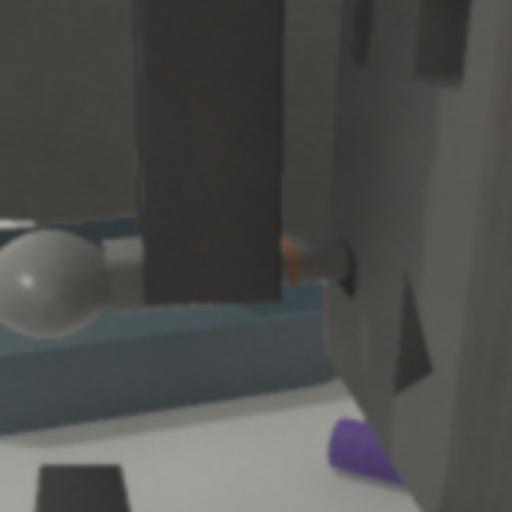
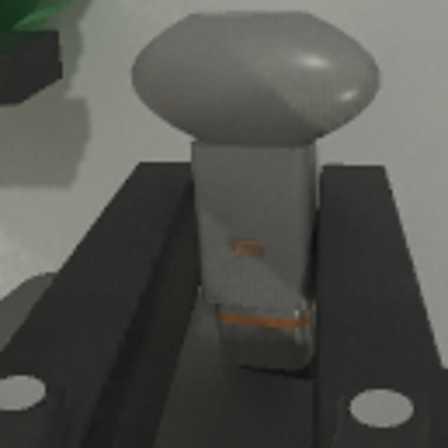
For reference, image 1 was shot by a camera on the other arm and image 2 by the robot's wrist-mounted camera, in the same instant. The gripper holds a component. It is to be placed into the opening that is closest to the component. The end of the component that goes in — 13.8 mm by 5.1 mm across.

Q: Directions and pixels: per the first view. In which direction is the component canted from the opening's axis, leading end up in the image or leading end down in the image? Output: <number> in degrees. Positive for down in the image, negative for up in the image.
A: -4

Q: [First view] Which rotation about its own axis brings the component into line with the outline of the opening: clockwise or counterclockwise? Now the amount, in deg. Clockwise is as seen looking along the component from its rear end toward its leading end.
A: 2° clockwise

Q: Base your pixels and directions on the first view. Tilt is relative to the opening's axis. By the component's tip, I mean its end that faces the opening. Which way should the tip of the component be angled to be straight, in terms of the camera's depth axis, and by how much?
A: Toward the camera, 2°

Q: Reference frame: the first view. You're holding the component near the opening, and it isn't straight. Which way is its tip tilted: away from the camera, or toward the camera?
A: away

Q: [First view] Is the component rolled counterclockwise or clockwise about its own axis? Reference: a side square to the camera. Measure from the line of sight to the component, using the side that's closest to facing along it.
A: Clockwise

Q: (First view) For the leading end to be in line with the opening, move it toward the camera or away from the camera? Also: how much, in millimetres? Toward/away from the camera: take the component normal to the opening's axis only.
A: 2.9 mm away

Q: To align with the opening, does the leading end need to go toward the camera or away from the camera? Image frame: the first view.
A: Away

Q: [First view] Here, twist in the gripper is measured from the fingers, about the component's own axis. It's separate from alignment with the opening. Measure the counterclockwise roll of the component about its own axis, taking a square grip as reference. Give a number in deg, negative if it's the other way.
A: -13
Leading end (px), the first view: [336, 254]
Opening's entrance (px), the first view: [345, 267]
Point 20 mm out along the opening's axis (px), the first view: [210, 270]
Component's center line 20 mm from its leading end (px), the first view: [199, 267]
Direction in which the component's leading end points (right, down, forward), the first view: [1.00, -0.10, 0.02]
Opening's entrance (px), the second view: [286, 363]
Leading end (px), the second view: [265, 359]
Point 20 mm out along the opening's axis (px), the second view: [284, 245]
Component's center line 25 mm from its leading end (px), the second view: [256, 199]
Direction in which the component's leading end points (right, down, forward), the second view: [0.01, 0.97, 0.24]
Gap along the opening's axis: 2.0 mm
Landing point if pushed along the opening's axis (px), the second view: [265, 370]
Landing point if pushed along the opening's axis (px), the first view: [349, 254]
